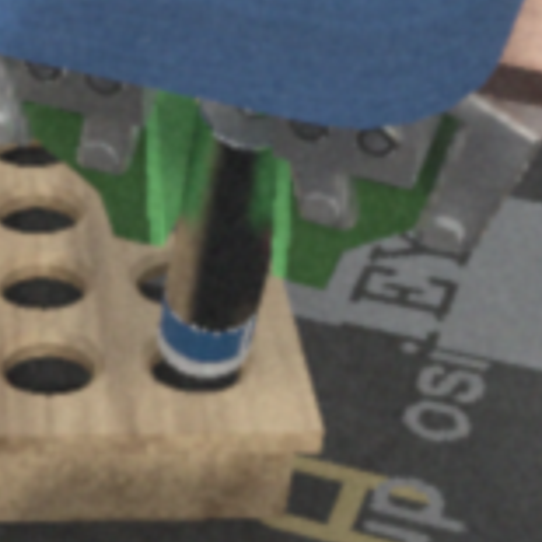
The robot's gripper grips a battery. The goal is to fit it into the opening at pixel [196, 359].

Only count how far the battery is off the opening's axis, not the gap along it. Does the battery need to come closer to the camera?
No.
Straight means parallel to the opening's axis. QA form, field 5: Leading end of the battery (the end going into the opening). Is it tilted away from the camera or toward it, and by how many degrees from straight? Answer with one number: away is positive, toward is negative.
17°
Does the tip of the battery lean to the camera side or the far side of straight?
It leans to the far side, by 17°.
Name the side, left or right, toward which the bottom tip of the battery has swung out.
left
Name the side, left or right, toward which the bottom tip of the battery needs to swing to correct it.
right
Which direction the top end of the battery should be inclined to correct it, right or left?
It should be inclined to the left.
